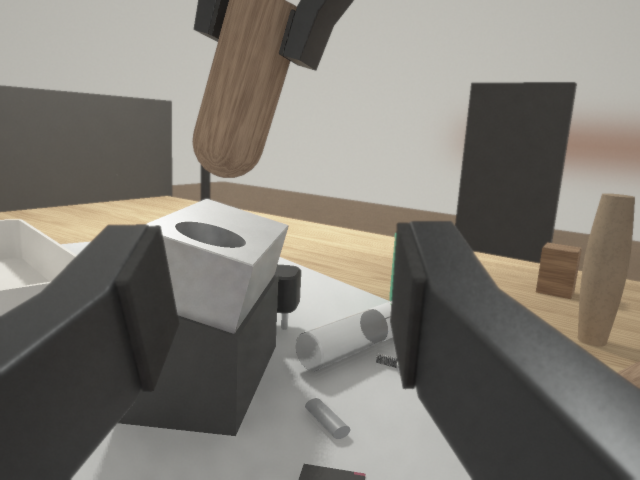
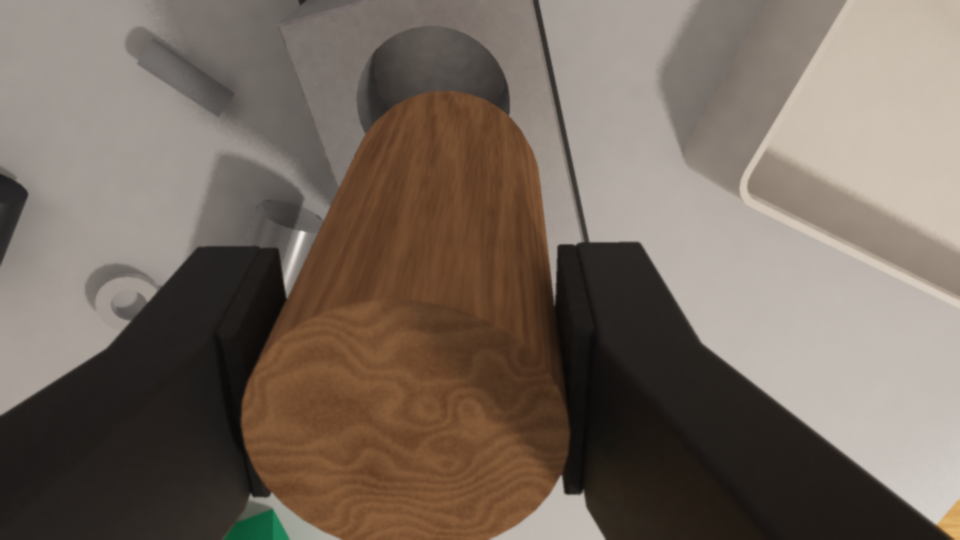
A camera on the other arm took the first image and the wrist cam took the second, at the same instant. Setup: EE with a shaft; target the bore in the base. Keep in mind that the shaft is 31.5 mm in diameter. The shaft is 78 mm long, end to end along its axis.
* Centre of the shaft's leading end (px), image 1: (218, 175)
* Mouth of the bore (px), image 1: (211, 234)
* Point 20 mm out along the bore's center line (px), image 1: (221, 193)
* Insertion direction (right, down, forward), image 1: [-0.29, 0.93, 0.23]
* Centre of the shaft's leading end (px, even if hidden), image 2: (450, 154)
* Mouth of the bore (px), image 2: (433, 105)
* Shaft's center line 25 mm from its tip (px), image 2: (441, 211)
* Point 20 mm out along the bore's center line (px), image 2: (427, 134)
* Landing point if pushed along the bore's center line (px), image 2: (455, 113)
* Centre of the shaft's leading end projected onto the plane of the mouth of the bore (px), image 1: (204, 230)
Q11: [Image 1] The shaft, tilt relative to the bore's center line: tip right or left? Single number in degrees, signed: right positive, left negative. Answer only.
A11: -2
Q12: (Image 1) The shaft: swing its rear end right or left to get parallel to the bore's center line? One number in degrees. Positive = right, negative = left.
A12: -2
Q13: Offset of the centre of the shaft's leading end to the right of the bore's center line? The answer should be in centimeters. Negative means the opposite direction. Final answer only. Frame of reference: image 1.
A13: -0.32
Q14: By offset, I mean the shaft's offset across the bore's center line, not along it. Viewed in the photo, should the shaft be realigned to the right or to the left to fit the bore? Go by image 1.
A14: Right
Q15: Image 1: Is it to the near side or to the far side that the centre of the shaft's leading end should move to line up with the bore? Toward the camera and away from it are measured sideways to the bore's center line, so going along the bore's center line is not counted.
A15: Near side
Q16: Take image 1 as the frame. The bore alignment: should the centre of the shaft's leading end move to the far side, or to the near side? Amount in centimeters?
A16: 0.38 cm to the near side
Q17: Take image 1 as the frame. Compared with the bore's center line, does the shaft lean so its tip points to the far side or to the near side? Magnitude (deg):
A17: 0°
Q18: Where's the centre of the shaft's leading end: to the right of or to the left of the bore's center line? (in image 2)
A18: Right
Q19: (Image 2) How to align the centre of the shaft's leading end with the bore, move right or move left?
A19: Left
